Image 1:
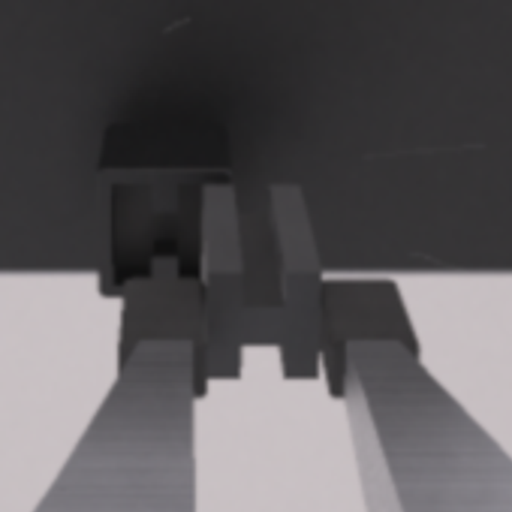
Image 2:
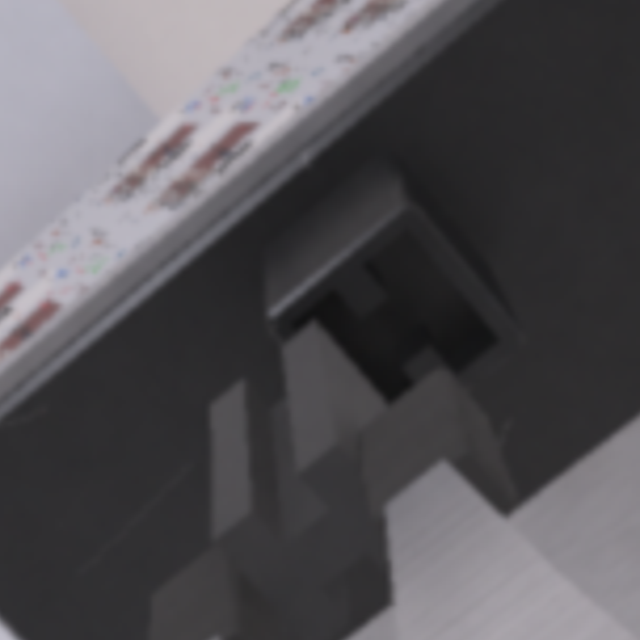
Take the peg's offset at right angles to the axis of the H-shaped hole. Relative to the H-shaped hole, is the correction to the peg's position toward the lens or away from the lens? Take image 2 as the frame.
Toward the lens

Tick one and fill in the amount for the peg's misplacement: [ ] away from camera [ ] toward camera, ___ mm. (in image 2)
Away from camera, 6 mm

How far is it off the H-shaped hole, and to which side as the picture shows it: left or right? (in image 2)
11 mm to the left
